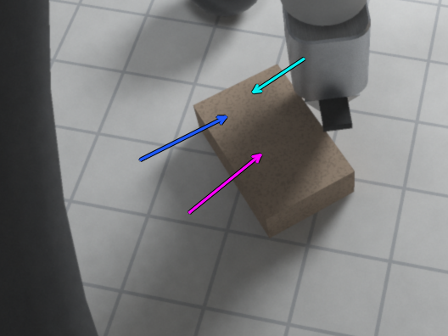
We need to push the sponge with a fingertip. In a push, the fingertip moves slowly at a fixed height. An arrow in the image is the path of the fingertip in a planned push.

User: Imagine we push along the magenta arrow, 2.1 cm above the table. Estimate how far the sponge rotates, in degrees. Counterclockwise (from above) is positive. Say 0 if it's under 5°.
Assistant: 0
